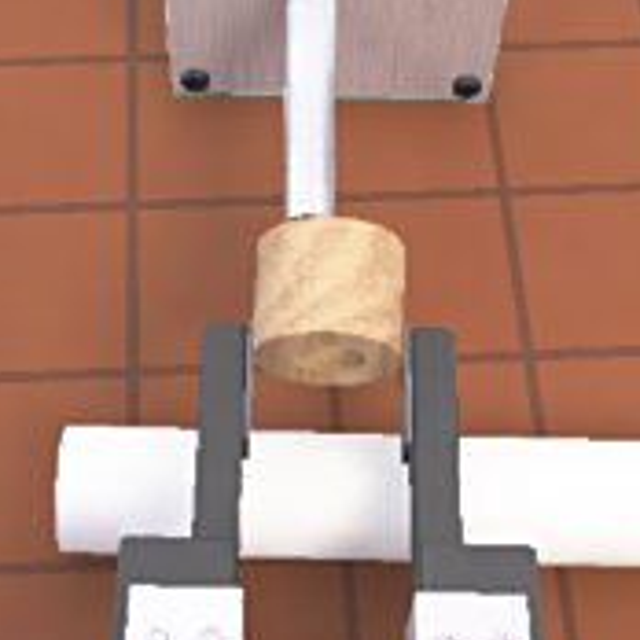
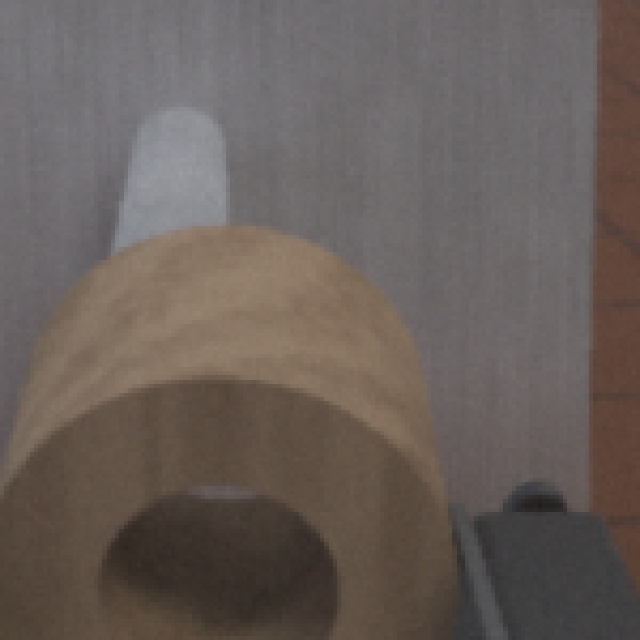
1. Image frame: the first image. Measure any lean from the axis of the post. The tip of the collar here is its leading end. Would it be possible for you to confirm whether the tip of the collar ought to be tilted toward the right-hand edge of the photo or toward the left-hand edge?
It ought to be tilted toward the left-hand edge.
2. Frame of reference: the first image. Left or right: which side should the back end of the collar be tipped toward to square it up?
Right
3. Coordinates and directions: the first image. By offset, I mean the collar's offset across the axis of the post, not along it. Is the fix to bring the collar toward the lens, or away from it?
Toward the lens, 3 mm.
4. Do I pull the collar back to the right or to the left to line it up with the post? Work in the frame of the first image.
left
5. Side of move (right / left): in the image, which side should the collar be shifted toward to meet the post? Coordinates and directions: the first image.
Left
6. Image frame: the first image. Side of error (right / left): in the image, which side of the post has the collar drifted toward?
Right
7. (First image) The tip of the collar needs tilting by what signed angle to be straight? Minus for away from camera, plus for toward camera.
-8°
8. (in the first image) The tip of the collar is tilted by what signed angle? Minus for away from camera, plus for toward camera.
+8°
